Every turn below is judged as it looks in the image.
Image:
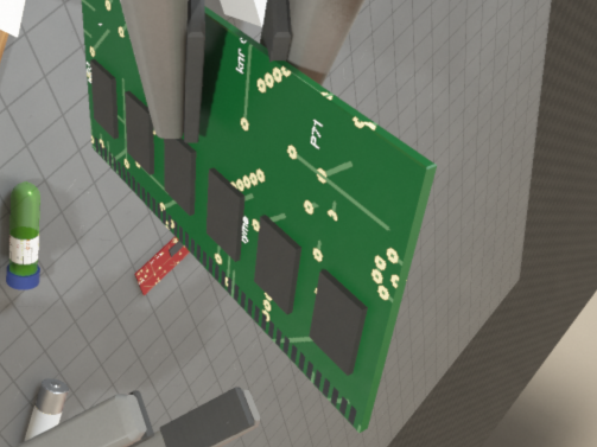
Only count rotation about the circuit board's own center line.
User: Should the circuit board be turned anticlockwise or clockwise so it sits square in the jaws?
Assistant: Clockwise
